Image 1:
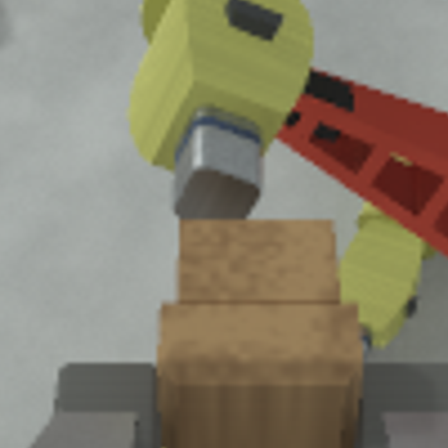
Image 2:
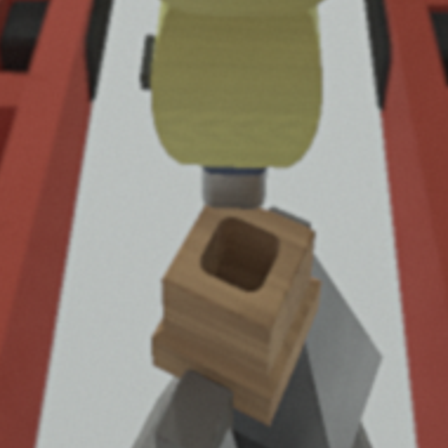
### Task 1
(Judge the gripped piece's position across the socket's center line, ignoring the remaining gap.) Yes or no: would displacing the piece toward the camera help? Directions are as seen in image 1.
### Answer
No
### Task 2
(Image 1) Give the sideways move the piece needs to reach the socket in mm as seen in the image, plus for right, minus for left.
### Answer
+5 mm
